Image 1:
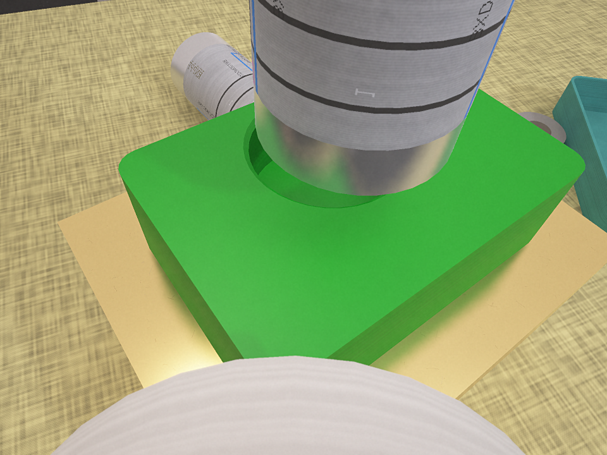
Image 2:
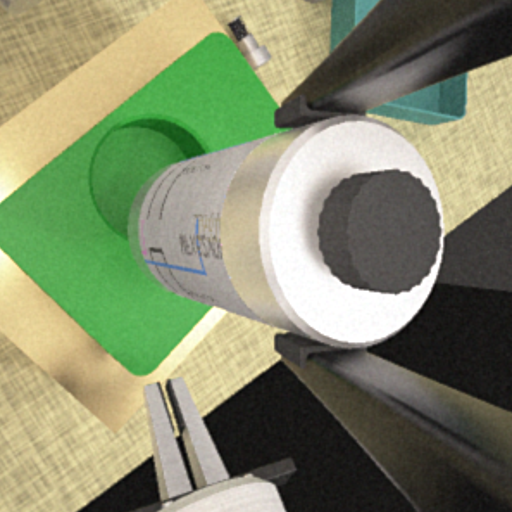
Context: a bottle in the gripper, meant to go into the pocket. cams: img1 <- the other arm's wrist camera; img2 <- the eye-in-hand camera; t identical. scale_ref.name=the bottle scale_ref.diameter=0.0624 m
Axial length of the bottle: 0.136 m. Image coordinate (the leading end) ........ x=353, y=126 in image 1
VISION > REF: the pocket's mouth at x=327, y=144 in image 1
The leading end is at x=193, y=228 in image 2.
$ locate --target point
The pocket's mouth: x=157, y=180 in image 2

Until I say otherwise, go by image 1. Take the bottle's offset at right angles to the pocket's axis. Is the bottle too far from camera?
No
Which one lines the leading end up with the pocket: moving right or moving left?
Left
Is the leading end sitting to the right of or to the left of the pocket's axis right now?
Right
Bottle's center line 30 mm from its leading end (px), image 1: x=368, y=37
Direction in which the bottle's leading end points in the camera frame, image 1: [-0.05, 0.61, 0.79]
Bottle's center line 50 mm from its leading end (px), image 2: x=241, y=229
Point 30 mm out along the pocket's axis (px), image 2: x=177, y=176
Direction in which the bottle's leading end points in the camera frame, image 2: [-0.49, 0.00, 0.87]
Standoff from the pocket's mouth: 30.1 mm
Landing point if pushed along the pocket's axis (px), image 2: x=171, y=228
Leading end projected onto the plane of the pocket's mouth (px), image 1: x=342, y=189
